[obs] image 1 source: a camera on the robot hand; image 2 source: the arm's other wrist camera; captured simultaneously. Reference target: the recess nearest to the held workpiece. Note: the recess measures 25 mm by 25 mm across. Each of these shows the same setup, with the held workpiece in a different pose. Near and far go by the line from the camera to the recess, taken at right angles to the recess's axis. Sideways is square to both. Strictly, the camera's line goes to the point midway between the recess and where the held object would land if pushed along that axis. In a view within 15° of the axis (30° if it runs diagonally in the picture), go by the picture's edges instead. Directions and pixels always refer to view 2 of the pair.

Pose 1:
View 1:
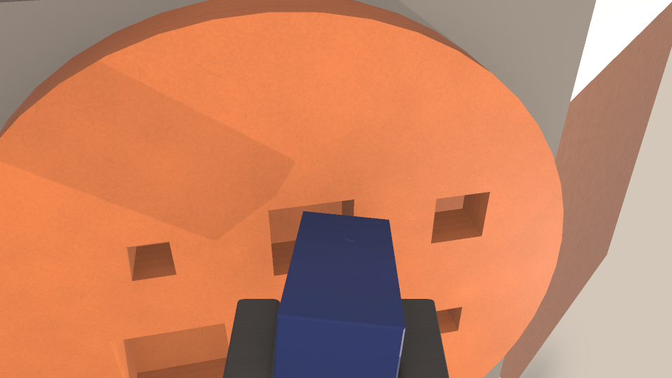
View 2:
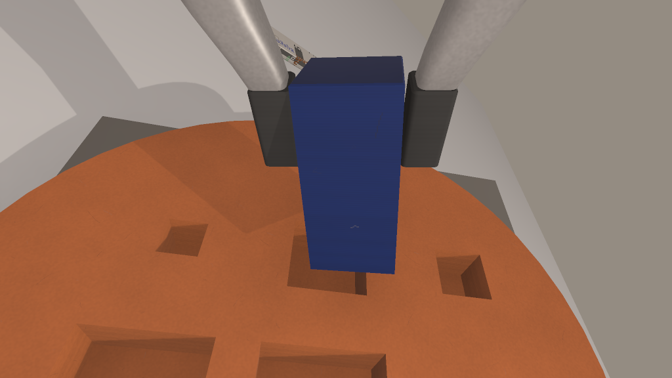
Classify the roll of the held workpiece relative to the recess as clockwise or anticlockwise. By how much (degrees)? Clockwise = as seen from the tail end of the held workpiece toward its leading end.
Clockwise, 7°
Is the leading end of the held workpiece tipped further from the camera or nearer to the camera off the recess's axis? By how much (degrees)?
Nearer, 11°
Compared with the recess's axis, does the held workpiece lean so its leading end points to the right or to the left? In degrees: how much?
Right, 18°
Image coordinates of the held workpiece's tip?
(355, 244)
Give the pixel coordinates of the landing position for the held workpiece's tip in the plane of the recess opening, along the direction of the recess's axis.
(349, 258)

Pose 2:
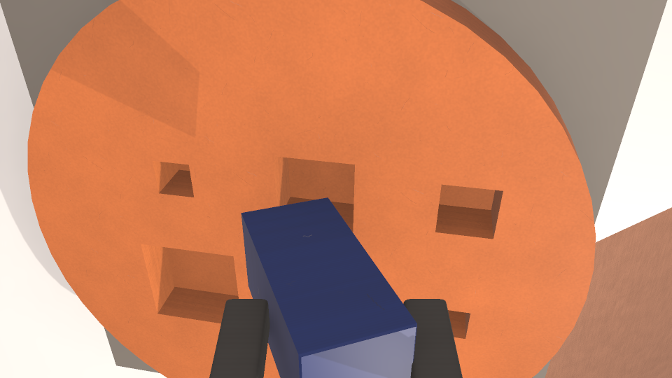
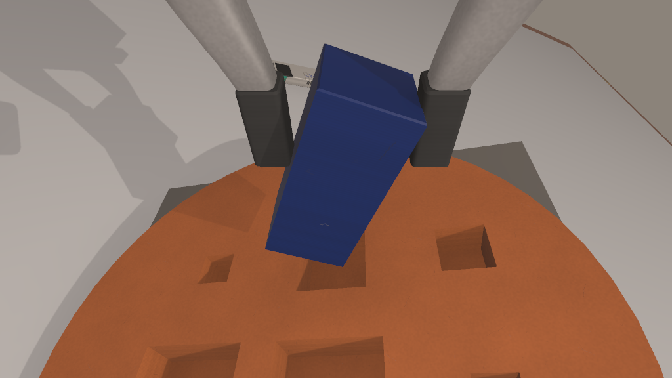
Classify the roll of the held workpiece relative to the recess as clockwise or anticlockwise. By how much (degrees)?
0°
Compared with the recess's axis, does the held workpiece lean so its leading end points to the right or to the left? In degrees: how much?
Left, 30°
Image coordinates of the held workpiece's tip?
(308, 228)
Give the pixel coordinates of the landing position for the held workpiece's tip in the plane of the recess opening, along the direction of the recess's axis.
(323, 263)

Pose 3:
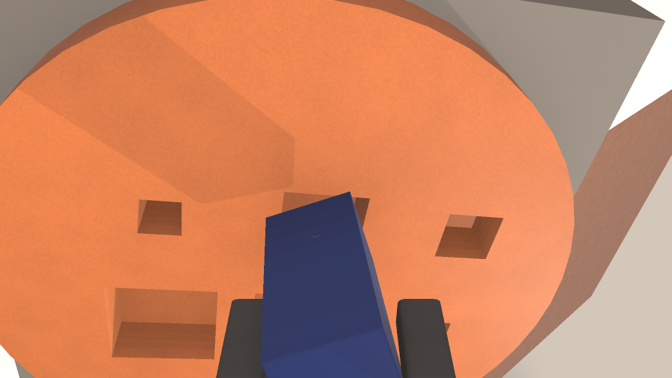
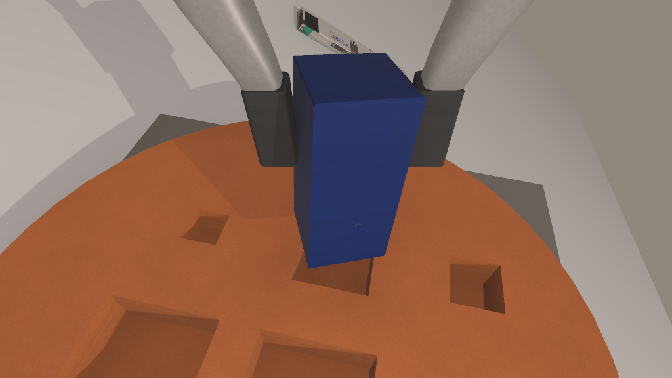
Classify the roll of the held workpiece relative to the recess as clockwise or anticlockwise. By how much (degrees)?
Anticlockwise, 25°
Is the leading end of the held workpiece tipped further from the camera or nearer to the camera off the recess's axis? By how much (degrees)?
Nearer, 8°
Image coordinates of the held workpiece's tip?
(337, 233)
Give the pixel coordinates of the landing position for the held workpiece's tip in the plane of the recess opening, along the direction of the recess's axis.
(335, 245)

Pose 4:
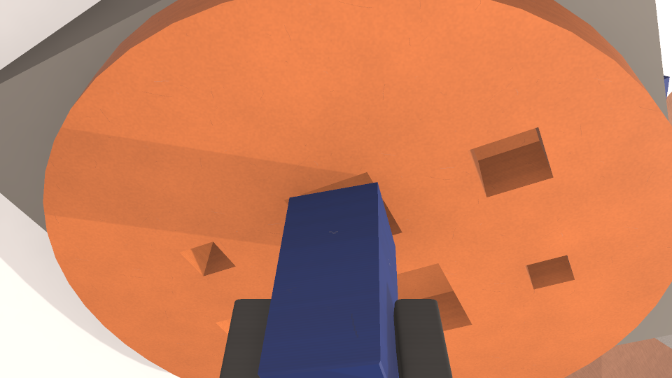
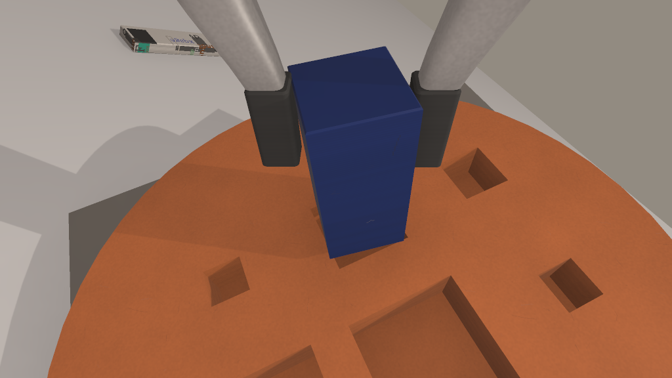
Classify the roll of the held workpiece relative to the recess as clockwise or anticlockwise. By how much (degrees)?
Clockwise, 11°
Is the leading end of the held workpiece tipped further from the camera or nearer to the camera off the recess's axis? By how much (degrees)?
Nearer, 3°
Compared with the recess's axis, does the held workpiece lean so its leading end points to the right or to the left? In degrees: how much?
0°
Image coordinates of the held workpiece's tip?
(357, 219)
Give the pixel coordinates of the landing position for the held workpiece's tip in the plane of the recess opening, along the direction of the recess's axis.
(357, 222)
